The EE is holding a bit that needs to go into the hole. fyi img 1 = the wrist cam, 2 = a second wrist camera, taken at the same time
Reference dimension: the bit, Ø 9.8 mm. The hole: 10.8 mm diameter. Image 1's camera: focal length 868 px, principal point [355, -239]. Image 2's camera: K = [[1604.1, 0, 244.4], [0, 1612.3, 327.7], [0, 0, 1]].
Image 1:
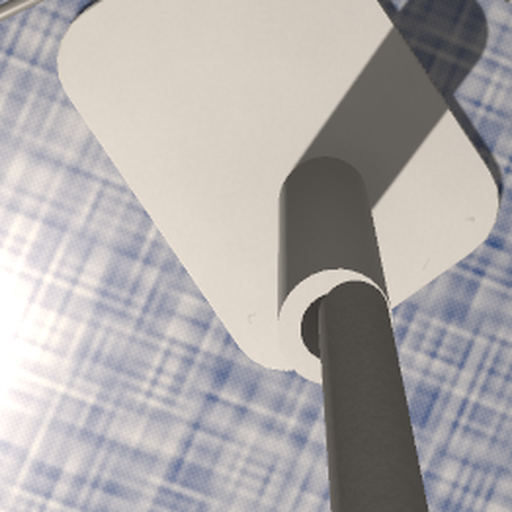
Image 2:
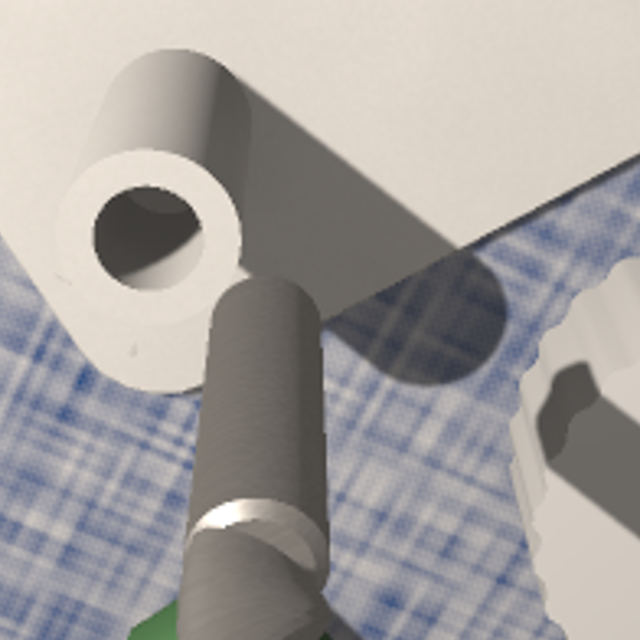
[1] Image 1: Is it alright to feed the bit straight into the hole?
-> No. Move the bit 2.8 mm left and 11.6 mm farther from the camera. Then guide it straight in.
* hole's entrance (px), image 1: [335, 327]
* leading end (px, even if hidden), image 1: [353, 311]
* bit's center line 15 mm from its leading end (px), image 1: [363, 388]
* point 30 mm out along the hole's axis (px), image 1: [350, 487]
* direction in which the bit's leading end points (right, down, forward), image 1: [-0.09, 0.00, 1.00]
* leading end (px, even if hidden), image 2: [266, 322]
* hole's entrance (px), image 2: [148, 239]
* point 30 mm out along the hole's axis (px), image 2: [115, 372]
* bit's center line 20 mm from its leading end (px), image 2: [261, 427]
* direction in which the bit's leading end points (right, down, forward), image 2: [0.03, -0.41, 0.91]
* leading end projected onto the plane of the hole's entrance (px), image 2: [269, 260]
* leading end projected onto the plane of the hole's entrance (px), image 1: [345, 250]
